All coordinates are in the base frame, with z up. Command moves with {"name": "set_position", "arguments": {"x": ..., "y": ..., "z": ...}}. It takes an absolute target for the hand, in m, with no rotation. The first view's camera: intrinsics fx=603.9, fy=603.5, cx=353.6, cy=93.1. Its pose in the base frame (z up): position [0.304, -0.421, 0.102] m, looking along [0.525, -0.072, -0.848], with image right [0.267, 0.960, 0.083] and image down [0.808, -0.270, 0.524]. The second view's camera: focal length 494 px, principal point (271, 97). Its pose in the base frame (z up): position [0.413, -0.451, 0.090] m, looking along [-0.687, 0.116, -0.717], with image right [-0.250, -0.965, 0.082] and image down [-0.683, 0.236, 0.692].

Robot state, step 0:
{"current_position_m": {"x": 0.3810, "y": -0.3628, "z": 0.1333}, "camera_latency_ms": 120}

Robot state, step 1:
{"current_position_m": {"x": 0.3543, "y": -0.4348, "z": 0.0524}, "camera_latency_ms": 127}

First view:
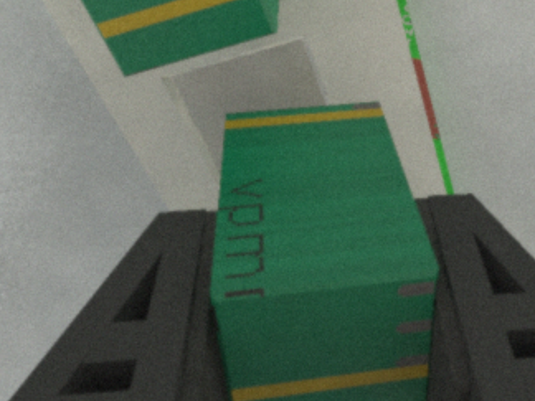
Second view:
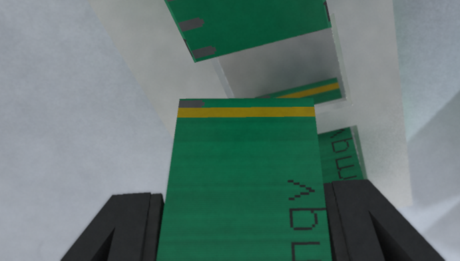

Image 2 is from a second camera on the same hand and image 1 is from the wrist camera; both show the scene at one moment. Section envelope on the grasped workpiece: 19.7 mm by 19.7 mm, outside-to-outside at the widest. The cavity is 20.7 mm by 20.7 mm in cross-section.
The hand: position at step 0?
{"x": 0.3810, "y": -0.3628, "z": 0.1333}
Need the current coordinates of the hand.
{"x": 0.3543, "y": -0.4348, "z": 0.0524}
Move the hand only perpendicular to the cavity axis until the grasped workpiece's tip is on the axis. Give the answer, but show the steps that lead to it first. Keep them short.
Now at {"x": 0.3543, "y": -0.4348, "z": 0.0524}
Move by {"x": -0.0016, "y": -0.0071, "z": 0.0000}
x: 0.3543 - 0.0016 = 0.3527
y: -0.4348 - 0.0071 = -0.4419
z: 0.0524 + 0.0000 = 0.0524
Final answer: {"name": "set_position", "arguments": {"x": 0.3527, "y": -0.4419, "z": 0.0524}}
